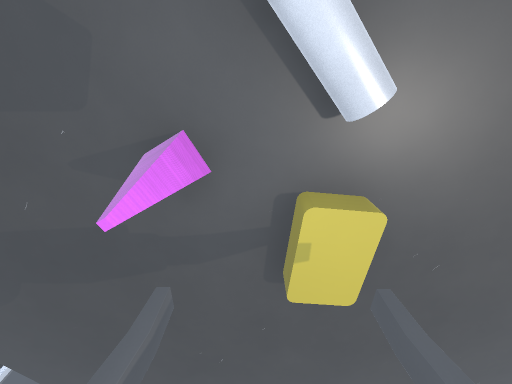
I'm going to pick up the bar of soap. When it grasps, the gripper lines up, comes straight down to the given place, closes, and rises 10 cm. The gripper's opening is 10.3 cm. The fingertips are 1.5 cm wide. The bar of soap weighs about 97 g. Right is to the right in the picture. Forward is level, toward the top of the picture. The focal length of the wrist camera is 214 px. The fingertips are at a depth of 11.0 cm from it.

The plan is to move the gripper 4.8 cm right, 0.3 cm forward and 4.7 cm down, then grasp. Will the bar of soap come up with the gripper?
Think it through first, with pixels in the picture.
Open fingertips: (263, 237) and (408, 239)
Their height above the table: 2.2 cm
Way in: clear.
The fingers overlap it by 0.4 cm from their tips.
Width at the pads: 5.6 cm
Once gripped, the pads press on it head-on.
Weight: about 97 g
Center of mass: (327, 251), 1.8 cm horizontally from the middle of where it's gripped
The pads can hold that.
Answer: Yes

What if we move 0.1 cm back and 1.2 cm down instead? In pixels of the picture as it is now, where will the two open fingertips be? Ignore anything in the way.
(180, 280) and (361, 281)

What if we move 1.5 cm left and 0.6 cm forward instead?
(140, 288) and (346, 290)
